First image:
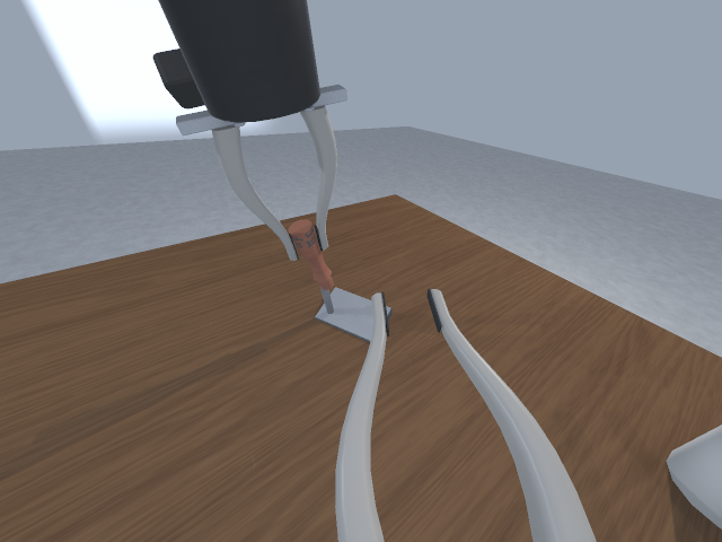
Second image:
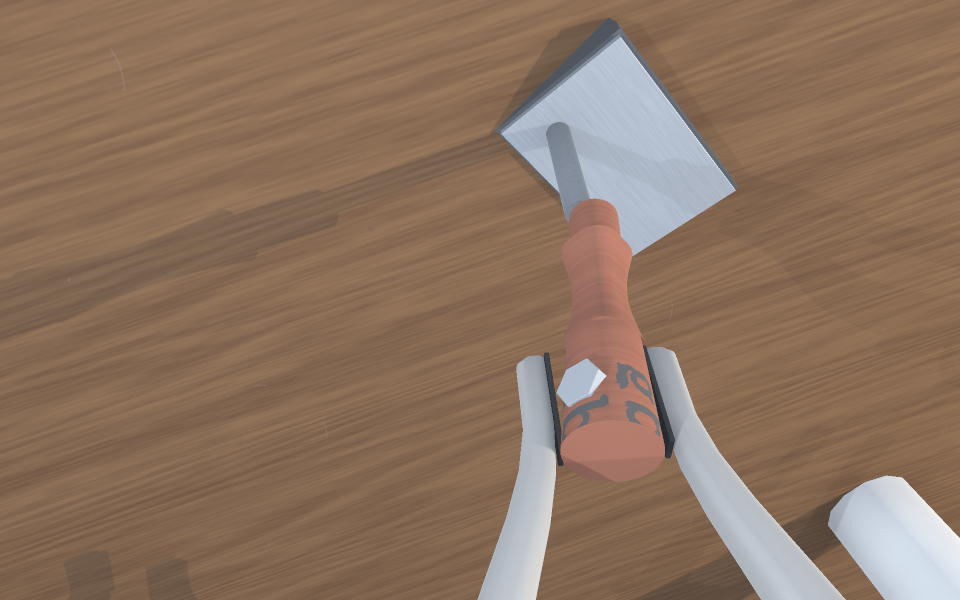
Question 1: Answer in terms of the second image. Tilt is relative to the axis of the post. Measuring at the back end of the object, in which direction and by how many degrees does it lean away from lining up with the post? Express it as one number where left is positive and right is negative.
+6°

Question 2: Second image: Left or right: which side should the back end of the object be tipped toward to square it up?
Right

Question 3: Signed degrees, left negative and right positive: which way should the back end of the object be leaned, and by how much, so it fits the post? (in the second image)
+6°

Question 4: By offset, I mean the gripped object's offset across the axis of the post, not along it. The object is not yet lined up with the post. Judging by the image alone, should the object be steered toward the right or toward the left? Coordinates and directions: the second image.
Toward the left

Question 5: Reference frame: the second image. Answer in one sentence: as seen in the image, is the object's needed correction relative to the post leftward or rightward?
Its needed correction is leftward.

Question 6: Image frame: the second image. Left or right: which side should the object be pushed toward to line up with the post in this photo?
left

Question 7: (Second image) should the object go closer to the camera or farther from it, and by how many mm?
closer to the camera, 1.3 mm

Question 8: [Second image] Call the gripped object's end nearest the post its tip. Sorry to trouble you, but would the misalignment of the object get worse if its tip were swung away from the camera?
Yes
